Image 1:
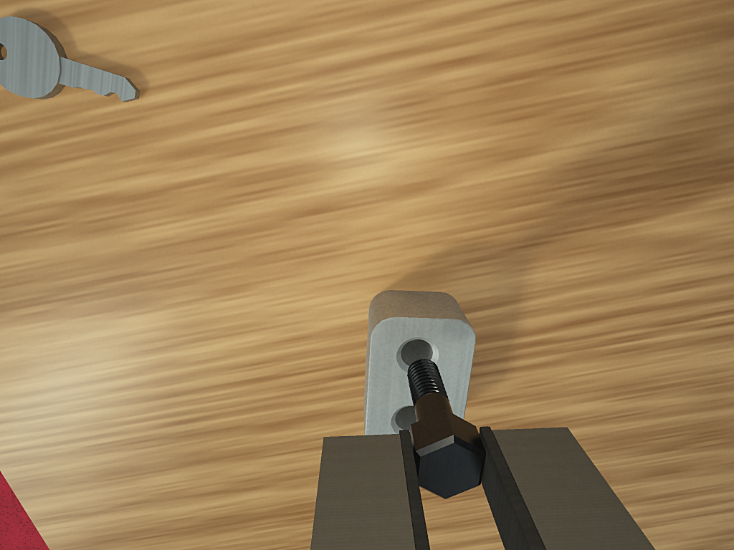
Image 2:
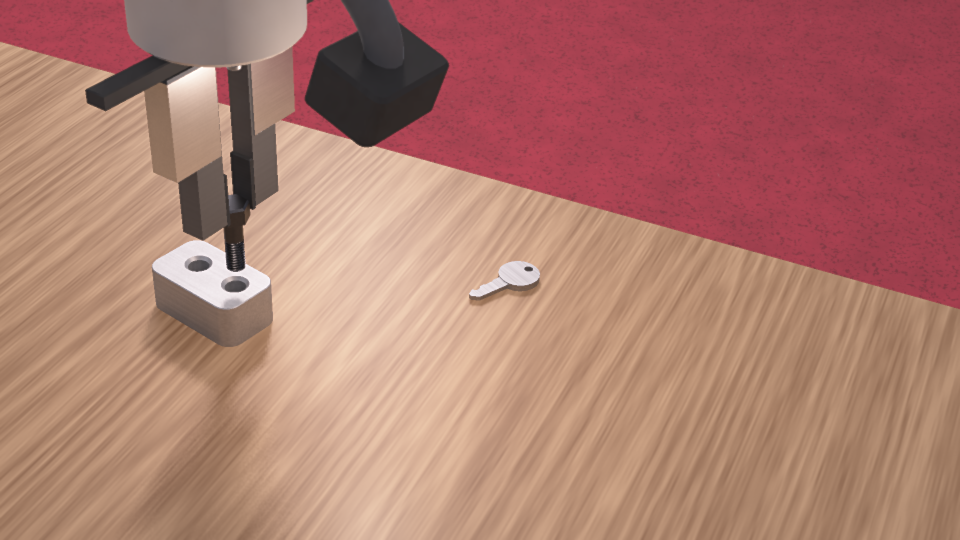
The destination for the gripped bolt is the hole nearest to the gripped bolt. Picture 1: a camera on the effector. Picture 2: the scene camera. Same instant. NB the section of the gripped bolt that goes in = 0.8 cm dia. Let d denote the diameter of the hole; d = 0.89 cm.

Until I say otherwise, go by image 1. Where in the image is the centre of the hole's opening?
(417, 356)

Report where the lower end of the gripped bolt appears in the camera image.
(422, 371)

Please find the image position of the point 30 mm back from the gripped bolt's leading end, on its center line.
(448, 466)

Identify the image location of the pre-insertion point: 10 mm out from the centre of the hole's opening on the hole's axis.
(423, 377)

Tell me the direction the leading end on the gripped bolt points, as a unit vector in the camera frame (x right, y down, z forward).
[-0.02, -0.31, 0.95]

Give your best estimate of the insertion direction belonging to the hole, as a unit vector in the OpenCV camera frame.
[-0.02, -0.31, 0.95]

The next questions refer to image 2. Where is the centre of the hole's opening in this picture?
(235, 284)

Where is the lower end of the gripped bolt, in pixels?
(236, 266)

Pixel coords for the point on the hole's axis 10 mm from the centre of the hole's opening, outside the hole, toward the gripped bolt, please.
(233, 264)

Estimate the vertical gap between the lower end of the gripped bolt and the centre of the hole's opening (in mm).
9.3 mm

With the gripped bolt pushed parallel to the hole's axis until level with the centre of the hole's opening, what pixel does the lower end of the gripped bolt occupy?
(237, 285)

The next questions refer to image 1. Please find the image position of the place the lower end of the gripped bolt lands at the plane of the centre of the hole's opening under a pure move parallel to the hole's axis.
(417, 352)

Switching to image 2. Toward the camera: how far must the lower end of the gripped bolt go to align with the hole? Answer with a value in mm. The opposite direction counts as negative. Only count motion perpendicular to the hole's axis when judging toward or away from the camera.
-0.8

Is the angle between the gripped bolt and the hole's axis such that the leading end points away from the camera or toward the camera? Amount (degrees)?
0 degrees

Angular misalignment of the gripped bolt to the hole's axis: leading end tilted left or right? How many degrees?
0 degrees

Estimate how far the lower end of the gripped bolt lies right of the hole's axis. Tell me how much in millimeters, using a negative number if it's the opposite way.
0.9
